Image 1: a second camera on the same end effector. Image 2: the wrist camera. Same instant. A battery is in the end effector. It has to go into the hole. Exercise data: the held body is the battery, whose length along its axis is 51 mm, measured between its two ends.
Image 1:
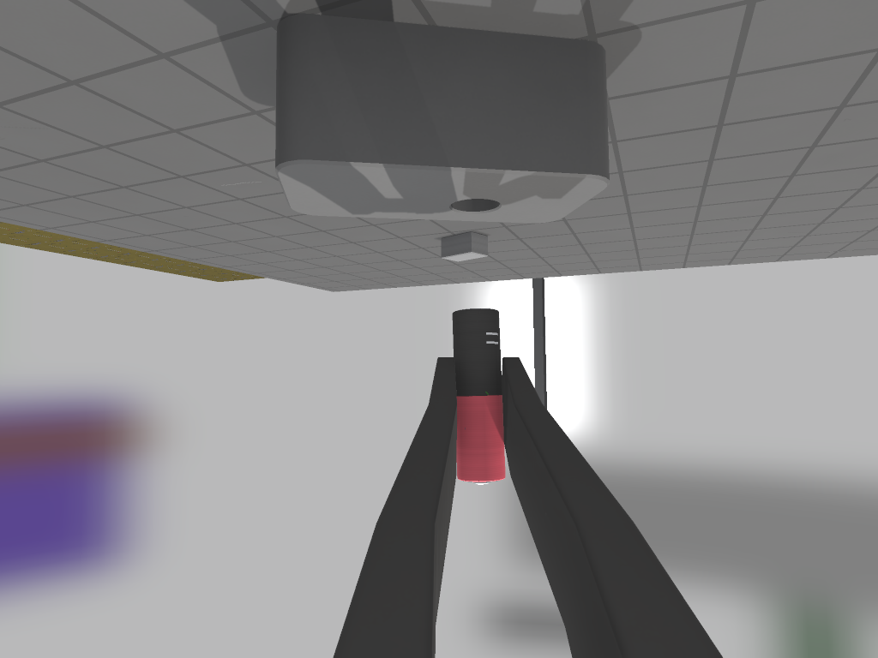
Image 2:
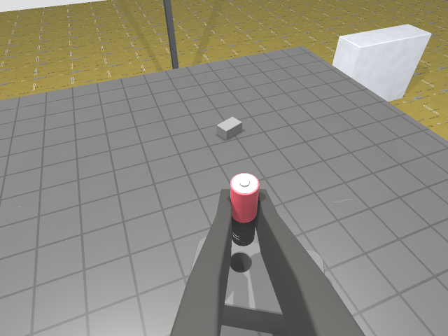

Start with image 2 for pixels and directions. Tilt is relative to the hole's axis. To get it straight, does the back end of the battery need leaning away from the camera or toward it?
Away from the camera

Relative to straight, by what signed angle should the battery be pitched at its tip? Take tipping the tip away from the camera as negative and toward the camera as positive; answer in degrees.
+3°

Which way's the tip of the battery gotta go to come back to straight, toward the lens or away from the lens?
Toward
